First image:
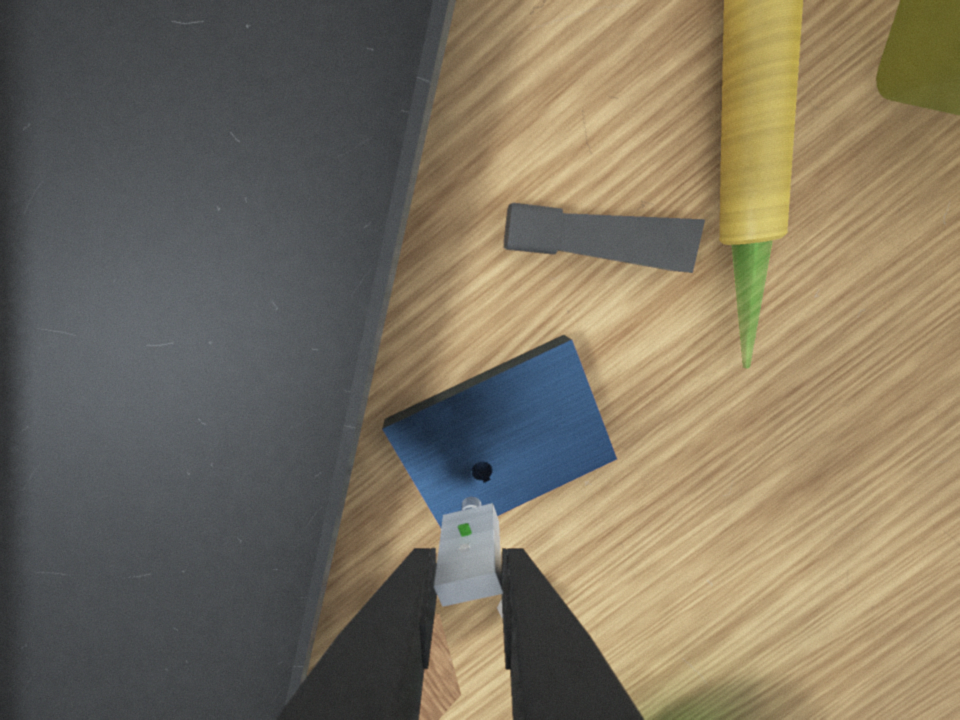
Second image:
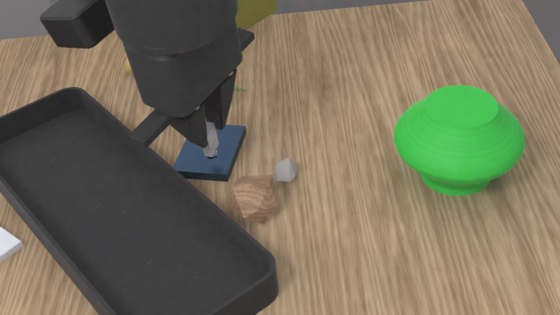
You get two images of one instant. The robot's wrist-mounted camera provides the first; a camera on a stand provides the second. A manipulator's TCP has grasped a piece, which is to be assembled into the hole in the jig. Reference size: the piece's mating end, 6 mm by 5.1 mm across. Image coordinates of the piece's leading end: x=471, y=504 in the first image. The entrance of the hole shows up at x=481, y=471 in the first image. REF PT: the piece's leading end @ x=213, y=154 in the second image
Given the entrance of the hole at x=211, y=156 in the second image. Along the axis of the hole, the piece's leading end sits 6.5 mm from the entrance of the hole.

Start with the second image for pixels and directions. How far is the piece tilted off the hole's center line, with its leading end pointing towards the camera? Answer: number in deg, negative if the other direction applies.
-8

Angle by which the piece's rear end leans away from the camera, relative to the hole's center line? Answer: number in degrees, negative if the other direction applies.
-8

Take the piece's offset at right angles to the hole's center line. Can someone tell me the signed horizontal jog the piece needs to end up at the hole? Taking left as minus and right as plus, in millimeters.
-1.2 mm

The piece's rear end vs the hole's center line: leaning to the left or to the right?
left

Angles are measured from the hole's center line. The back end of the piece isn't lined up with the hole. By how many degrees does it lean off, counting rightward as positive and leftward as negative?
-3°

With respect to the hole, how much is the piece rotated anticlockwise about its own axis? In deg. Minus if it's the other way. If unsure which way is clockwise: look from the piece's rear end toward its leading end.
-7

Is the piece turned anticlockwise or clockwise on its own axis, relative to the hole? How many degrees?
clockwise, 7°

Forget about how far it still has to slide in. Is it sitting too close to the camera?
Yes

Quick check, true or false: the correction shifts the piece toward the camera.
False
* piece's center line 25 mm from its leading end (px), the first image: x=468, y=588
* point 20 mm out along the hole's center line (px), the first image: x=494, y=518
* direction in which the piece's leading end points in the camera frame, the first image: [0.01, -0.33, 0.94]
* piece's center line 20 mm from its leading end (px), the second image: x=207, y=134
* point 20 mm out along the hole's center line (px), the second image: x=207, y=133
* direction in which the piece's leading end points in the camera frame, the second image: [0.11, 0.66, 0.75]
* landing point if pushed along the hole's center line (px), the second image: x=214, y=161
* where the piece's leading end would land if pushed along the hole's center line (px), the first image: x=468, y=489

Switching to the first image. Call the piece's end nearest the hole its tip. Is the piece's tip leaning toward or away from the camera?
It's leaning toward the camera.

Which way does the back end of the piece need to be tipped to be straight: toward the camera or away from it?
The back end needs to be tipped toward the camera.
